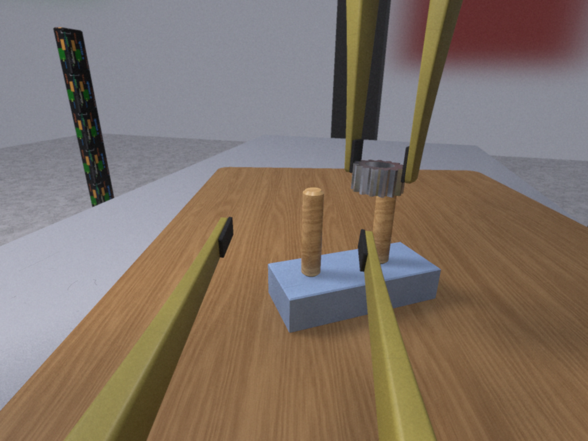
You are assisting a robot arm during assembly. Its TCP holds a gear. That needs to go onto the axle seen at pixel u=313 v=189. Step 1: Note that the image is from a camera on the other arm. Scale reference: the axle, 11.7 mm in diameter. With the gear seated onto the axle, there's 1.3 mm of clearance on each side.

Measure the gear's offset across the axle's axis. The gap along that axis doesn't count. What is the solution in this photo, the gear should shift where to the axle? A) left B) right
A

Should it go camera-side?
No.
